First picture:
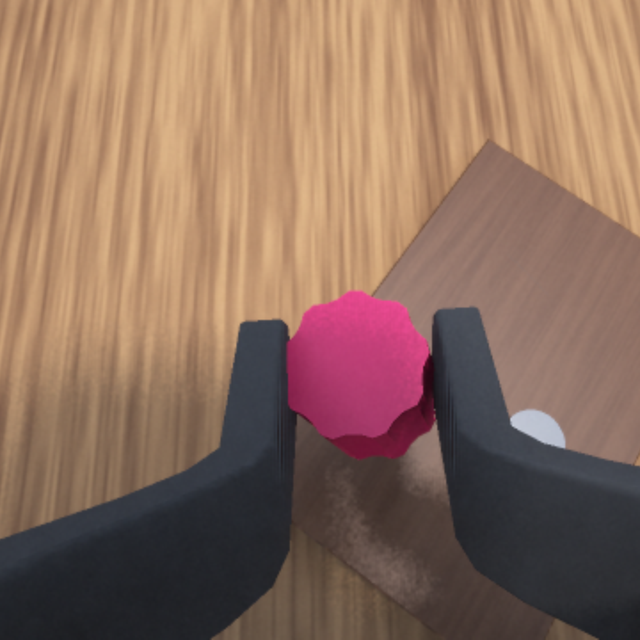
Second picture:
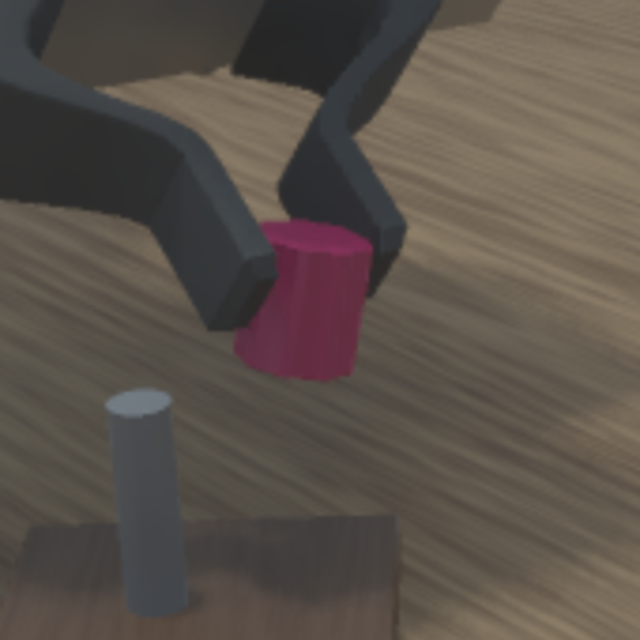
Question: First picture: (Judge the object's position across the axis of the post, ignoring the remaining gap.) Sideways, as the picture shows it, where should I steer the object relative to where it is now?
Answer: Further right

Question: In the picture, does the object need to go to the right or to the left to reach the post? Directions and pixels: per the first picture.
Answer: It needs to go to the right.

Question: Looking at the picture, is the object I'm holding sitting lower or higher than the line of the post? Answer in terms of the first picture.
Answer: higher

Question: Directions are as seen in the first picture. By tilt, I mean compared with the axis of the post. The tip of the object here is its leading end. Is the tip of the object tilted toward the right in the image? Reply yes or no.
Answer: yes

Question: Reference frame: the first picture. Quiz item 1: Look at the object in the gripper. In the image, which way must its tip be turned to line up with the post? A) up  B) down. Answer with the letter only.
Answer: A

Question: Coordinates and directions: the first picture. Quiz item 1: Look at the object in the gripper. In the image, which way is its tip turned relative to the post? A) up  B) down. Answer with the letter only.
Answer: B
